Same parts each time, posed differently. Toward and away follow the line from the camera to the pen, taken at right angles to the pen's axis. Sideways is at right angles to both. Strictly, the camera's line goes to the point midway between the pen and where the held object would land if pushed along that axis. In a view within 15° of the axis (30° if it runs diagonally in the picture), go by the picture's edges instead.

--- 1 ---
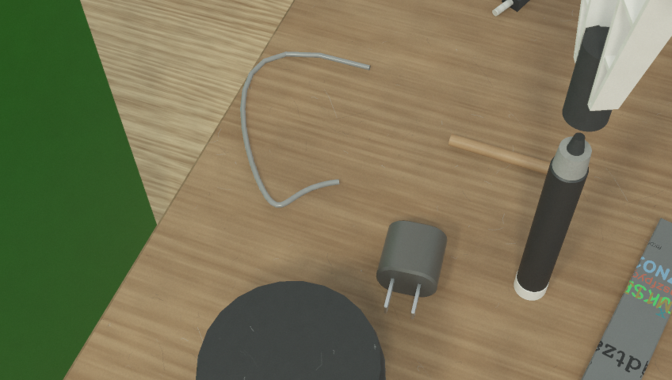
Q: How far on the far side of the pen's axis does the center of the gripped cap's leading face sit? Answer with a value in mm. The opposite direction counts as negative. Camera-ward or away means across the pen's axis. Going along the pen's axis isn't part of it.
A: +4.0

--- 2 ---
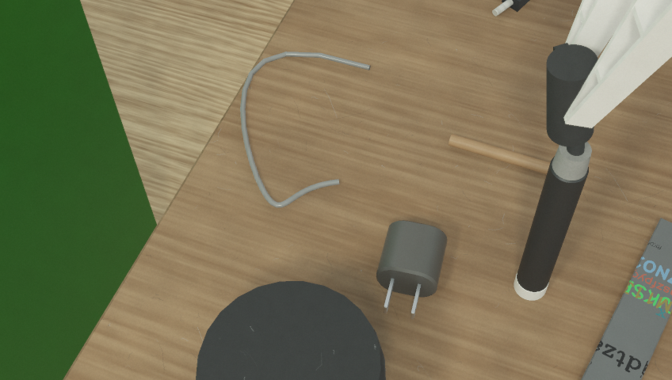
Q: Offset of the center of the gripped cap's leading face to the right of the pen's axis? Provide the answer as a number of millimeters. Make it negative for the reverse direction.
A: -4.1
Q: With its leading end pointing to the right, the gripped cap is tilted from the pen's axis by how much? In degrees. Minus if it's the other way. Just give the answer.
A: +9.5

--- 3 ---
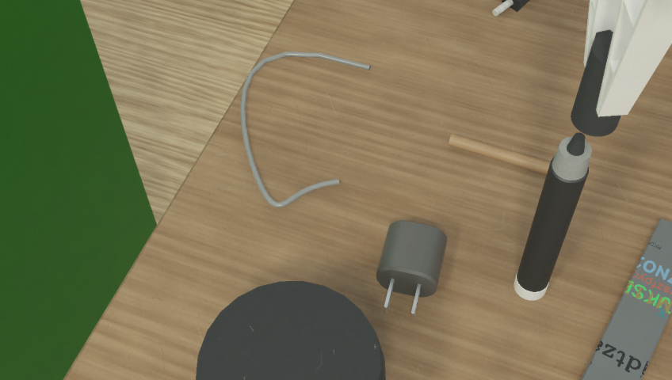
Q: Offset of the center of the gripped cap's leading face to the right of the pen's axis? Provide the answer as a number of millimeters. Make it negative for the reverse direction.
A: +3.0
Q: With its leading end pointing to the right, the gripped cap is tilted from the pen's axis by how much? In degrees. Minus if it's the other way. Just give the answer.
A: 0.0
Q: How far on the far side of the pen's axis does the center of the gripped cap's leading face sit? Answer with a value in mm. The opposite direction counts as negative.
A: +1.6

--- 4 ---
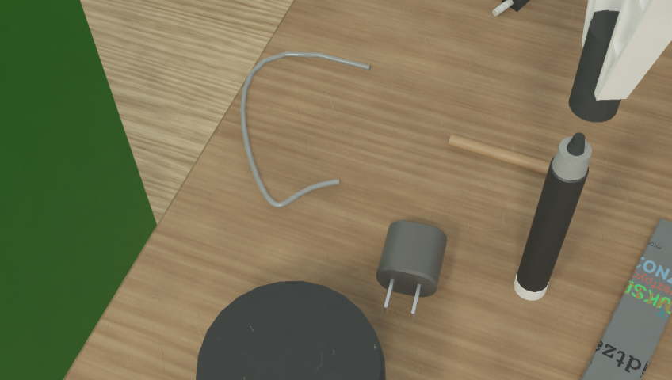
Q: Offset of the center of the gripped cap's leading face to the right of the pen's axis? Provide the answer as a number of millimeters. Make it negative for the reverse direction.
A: +1.0
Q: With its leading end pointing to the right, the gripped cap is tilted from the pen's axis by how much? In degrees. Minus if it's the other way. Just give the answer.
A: +1.0
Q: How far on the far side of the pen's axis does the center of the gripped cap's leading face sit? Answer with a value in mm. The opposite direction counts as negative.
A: -2.1

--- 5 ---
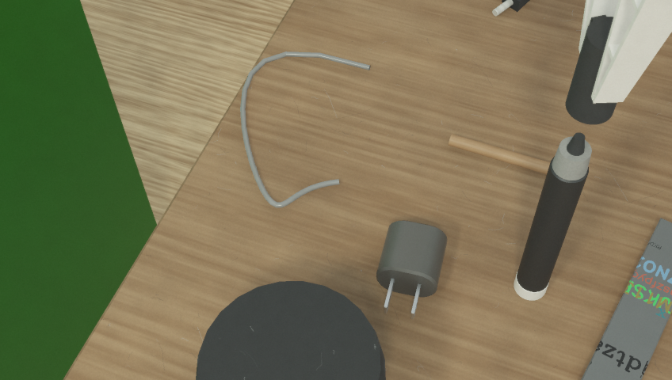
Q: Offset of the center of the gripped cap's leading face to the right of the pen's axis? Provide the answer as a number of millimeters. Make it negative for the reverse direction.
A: 0.0
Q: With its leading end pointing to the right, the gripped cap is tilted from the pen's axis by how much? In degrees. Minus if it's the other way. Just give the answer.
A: 0.0
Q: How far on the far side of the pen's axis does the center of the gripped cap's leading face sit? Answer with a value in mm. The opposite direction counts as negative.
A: 0.0

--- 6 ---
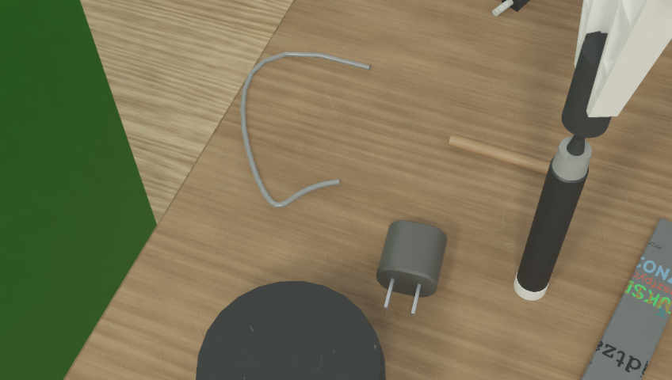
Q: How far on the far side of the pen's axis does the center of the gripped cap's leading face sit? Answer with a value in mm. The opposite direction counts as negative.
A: +0.2

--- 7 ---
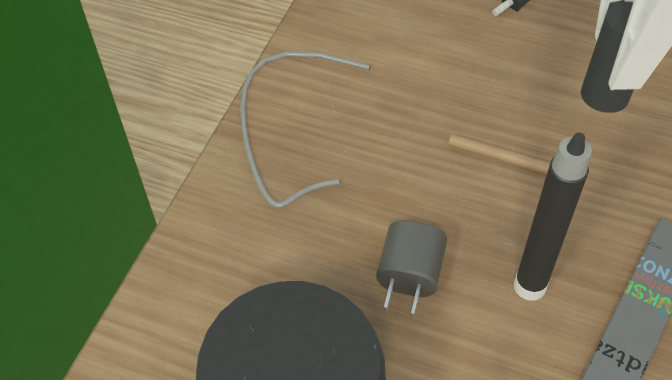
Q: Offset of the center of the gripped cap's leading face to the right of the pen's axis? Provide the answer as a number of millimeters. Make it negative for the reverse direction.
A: +3.8
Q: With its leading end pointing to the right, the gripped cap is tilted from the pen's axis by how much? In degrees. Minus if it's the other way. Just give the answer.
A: -0.7
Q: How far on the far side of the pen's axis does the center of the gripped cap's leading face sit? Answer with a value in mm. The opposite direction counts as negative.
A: +2.2

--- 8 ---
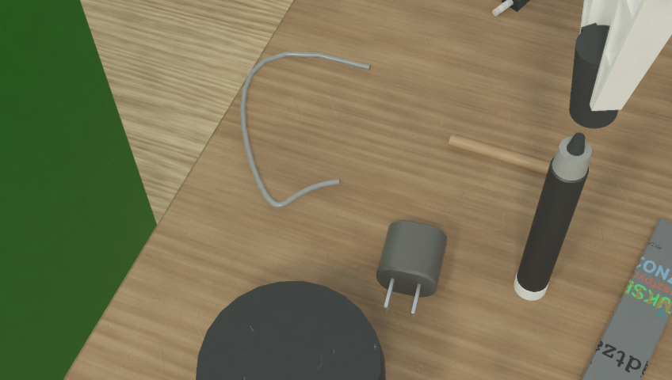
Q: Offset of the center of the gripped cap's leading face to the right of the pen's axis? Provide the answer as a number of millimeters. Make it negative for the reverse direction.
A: +1.6
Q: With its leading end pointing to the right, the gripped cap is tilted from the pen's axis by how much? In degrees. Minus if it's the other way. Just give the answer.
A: +6.3
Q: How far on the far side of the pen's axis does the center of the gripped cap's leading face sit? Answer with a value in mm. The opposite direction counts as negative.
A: +1.1
